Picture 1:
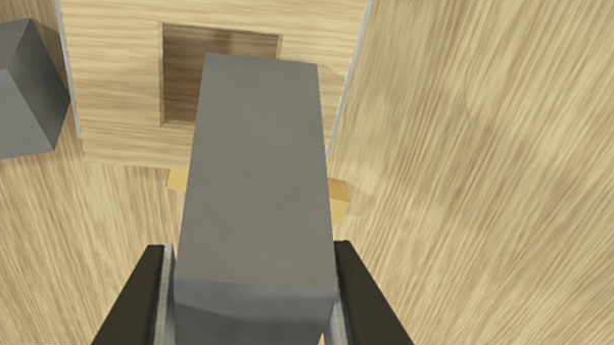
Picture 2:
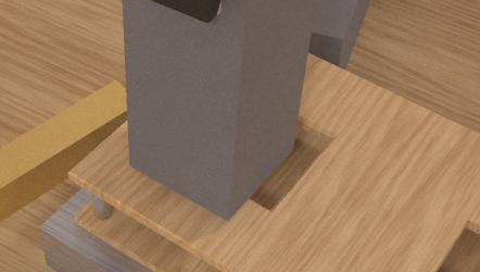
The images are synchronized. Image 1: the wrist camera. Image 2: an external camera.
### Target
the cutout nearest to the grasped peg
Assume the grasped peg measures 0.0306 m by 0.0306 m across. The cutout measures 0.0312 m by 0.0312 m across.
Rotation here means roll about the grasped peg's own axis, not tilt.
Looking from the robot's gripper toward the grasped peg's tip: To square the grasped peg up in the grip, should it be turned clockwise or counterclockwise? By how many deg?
7° counterclockwise
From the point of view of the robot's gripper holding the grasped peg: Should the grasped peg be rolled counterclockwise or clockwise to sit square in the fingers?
counterclockwise
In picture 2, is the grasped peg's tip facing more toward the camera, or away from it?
away
